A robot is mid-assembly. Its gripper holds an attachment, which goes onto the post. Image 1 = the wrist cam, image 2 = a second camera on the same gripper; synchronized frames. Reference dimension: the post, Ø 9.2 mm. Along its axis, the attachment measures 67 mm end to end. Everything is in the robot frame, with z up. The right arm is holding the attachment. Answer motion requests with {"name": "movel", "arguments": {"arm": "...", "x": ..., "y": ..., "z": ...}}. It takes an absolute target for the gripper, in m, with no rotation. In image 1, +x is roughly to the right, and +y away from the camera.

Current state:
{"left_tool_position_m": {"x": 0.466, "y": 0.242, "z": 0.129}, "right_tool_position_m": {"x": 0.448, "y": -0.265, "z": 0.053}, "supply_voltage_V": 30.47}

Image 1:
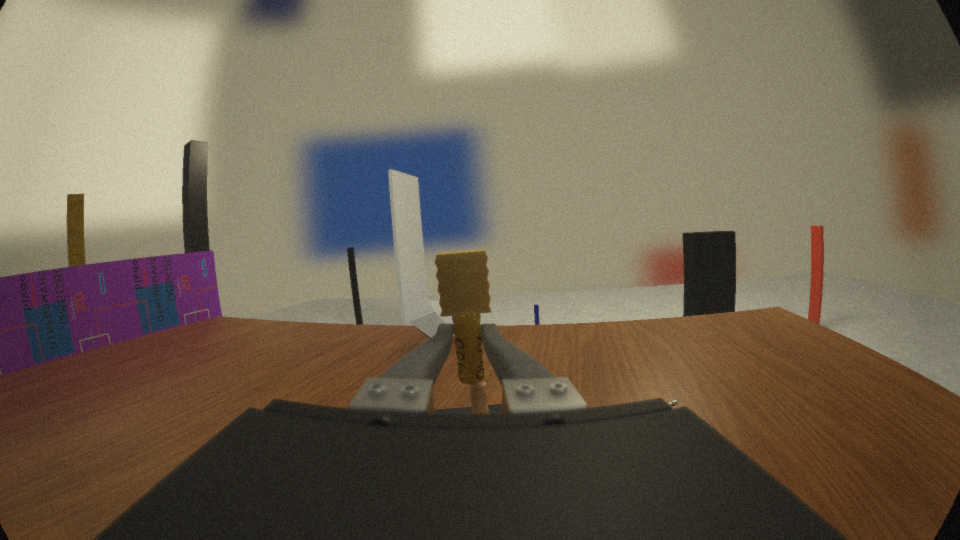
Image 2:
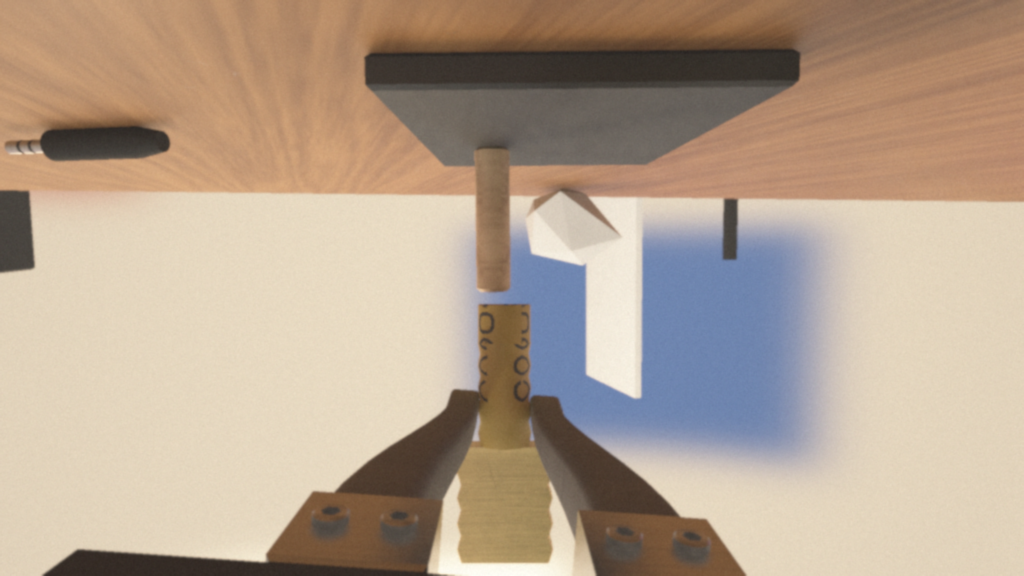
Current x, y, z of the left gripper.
{"x": 0.466, "y": 0.242, "z": 0.129}
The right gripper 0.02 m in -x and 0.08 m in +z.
{"name": "movel", "arguments": {"arm": "right", "x": 0.428, "y": -0.265, "z": 0.133}}
